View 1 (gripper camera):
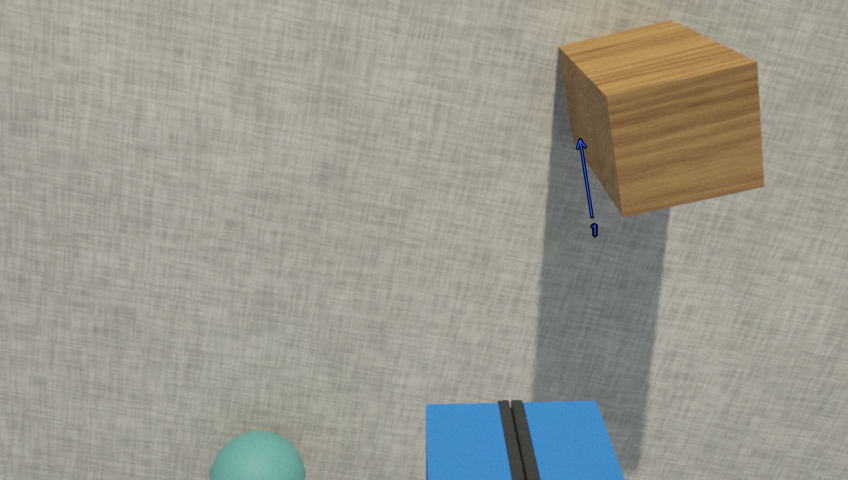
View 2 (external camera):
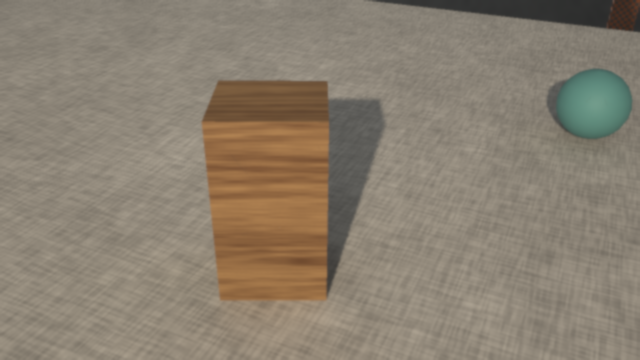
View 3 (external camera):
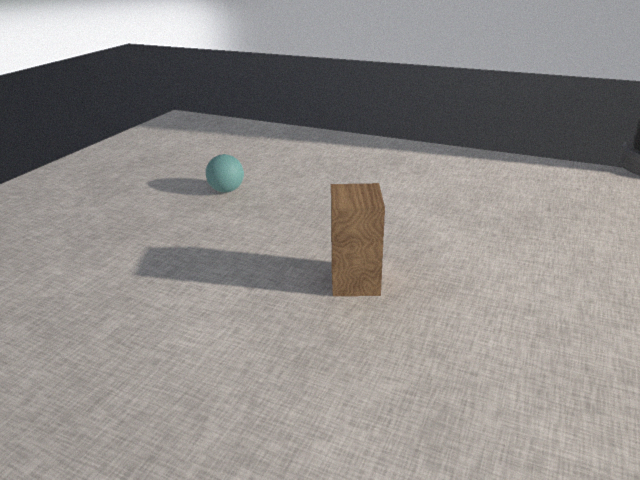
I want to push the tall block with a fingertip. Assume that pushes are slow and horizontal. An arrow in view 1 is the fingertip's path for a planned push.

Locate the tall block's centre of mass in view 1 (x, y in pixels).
[649, 108]
